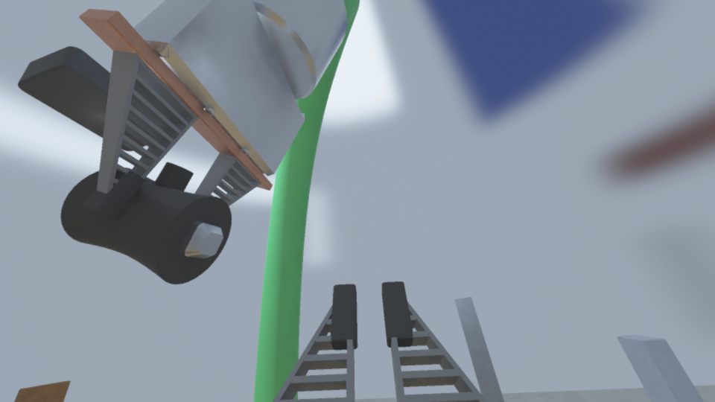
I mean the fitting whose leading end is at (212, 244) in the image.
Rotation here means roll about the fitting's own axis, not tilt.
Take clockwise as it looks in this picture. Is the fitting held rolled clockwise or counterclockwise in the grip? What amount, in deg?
8° counterclockwise
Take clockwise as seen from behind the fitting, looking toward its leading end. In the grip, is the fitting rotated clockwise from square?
yes
